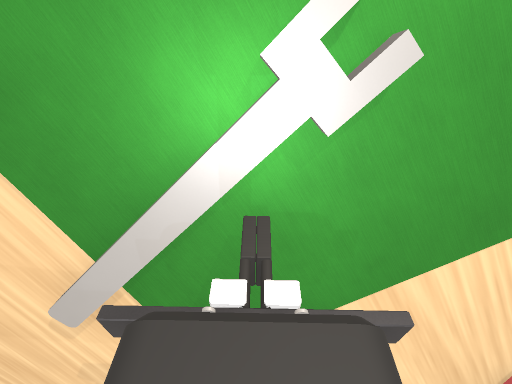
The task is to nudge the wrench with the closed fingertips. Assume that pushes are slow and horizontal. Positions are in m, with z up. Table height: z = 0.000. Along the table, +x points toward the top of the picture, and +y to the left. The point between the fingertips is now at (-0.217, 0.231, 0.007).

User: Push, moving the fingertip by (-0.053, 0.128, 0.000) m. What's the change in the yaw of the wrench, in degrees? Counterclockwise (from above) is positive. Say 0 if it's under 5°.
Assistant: -10

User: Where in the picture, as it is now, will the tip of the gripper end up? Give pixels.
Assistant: (61, 298)

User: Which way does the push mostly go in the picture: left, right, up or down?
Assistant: left

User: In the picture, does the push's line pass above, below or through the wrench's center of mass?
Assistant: Below it

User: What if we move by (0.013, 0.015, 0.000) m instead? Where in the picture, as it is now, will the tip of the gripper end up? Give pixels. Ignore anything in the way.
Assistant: (229, 211)
